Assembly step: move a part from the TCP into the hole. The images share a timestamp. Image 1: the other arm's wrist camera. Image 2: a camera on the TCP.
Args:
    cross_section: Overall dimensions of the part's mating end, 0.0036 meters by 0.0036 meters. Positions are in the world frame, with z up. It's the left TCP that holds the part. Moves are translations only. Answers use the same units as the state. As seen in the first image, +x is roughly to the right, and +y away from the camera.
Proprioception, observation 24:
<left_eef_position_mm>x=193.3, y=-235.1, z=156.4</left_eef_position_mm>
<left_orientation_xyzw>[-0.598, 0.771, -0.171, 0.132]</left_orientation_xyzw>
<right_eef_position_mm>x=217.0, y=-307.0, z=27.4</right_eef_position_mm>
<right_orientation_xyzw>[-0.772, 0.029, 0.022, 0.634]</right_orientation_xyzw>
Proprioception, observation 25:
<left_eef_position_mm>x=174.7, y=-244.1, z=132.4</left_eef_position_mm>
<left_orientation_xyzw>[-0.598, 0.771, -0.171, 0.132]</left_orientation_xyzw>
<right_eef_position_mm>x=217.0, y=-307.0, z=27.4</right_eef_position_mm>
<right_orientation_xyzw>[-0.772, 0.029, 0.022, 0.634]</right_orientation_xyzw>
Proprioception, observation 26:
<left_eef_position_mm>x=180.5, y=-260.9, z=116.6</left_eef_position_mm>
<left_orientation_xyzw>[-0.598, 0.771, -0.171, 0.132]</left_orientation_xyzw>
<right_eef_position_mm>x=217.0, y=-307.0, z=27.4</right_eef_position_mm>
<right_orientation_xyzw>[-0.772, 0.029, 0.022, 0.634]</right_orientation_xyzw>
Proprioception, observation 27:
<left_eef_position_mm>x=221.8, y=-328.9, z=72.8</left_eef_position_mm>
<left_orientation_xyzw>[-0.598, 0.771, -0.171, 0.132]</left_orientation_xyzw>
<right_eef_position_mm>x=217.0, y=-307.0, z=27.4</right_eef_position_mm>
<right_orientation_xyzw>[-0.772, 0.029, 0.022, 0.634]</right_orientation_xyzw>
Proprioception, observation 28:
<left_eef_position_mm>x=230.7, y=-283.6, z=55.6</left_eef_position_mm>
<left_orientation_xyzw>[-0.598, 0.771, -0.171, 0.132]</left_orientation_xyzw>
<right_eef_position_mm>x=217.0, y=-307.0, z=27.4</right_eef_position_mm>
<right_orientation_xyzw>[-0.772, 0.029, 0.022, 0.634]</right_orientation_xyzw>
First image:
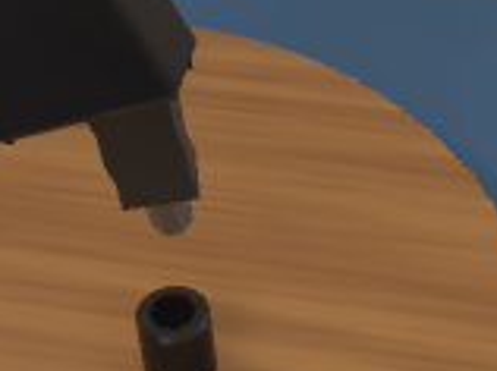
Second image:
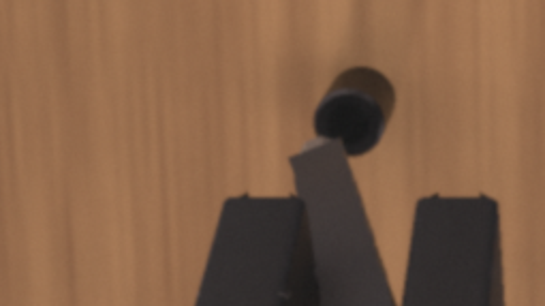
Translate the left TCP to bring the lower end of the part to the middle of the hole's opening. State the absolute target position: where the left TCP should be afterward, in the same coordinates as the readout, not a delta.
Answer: x=229.5, y=-284.0, z=44.0

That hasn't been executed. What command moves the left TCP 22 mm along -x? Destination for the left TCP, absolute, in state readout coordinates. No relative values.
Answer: x=208.7, y=-283.6, z=55.6

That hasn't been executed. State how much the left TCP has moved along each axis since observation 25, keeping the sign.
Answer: x=56.0, y=-39.5, z=-76.8

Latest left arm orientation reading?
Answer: [-0.598, 0.771, -0.171, 0.132]
